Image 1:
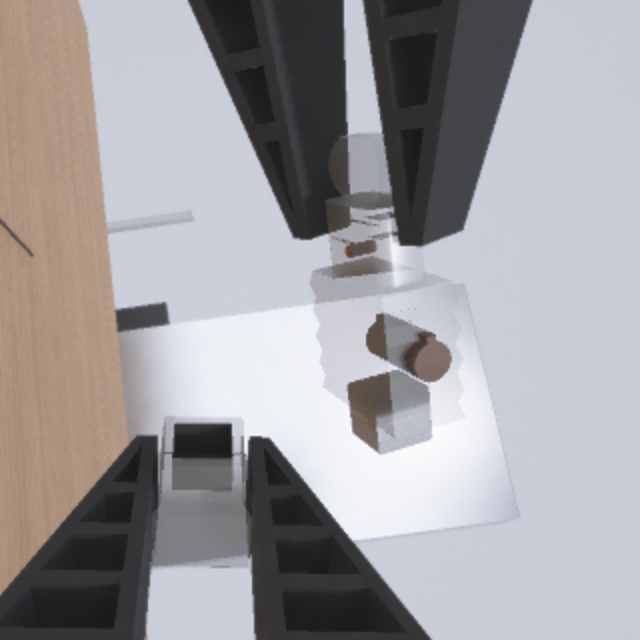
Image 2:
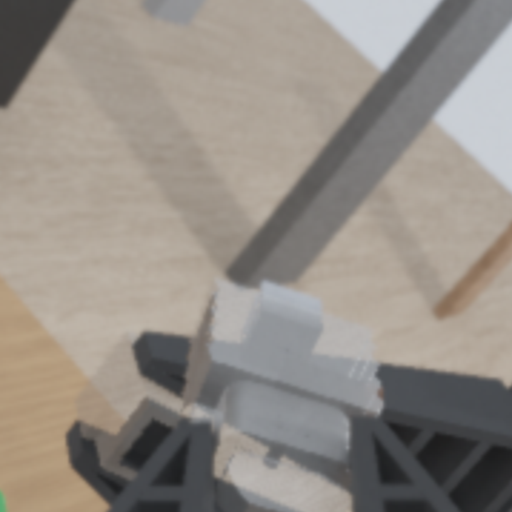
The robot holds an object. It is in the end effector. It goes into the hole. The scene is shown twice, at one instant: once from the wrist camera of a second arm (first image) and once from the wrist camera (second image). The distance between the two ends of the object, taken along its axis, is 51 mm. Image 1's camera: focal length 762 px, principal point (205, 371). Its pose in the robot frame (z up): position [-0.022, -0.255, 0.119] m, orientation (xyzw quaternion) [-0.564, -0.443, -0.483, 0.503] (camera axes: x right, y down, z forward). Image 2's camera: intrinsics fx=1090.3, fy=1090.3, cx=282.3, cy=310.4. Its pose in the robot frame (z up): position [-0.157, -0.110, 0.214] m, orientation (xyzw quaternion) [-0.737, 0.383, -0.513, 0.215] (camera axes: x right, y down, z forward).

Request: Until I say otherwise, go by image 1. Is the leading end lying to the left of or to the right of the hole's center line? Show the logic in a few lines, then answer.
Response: Leading end at (391, 437), hole at (203, 440)
Gap along the axis ≈ 1.8 mm
Pushed straight in, it lands at (390, 445)
Its miss has a component of 186.8 px to the right
Scale that way ≈ 5.75 px/mm
Offset = 186.8 / 5.75 = 32.5 mm
Final answer: Right
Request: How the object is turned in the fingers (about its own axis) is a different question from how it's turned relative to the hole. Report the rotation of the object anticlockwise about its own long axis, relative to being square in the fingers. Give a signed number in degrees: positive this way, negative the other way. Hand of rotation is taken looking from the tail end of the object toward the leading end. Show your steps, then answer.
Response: Across its leading end, its midline runs from (367, 444) to (415, 430)
Square in the fingers, that would run from (373, 448) to (409, 427)
So it's rolled about 21° clockwise
Final answer: -21
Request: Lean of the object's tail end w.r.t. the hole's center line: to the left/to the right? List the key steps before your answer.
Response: Leading end at (391, 437)
50 mm back along its center line: (364, 141)
If it were straight, that would be at (442, 148)
The difference has a component of 72.8 px to the left
At about 7.03 px/mm, that's 72.8 / 7.03 = 10.4 mm
Its tail end leans asin(10.4 / 50) = 12° that way, so its leading end points to the right
Final answer: Left
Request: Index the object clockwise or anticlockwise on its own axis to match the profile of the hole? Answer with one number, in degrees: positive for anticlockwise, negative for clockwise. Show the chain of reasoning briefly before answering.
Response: Across its leading end, its midline runs from (367, 444) to (415, 430)
Matched to the hole, that would run from (364, 441) to (419, 433)
So it's rolled about 18° anticlockwise
Final answer: -18
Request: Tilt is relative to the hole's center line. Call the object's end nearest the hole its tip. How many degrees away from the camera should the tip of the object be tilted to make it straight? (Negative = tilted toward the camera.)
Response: 10°
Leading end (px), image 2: (280, 313)
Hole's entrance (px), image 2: (159, 452)
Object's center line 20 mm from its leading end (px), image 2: (281, 382)
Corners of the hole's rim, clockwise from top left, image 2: (152, 417), (201, 441), (166, 485), (117, 463)
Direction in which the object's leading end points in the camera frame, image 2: [0.00, -0.50, 0.86]
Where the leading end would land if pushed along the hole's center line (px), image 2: (278, 308)
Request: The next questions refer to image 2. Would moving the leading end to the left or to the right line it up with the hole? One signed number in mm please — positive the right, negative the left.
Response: -27.6
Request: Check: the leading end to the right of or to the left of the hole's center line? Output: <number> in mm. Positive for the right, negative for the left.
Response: 27.6
